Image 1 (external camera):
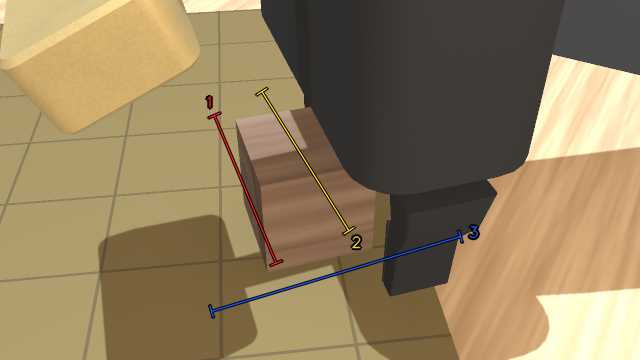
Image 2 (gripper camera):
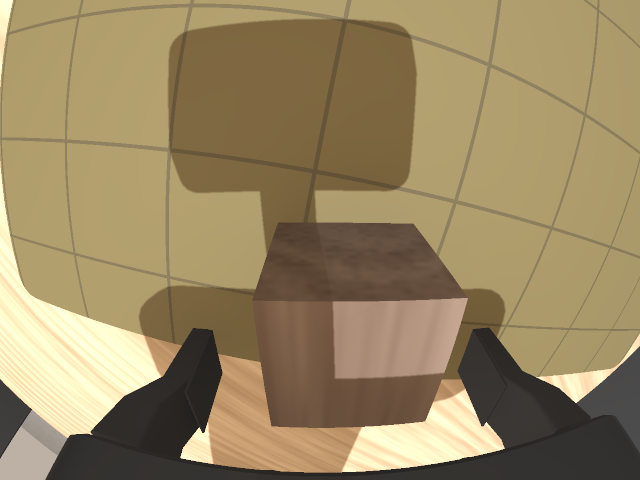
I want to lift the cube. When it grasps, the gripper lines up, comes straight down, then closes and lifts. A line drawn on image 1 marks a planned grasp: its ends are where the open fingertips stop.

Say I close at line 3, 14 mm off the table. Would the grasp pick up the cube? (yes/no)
no
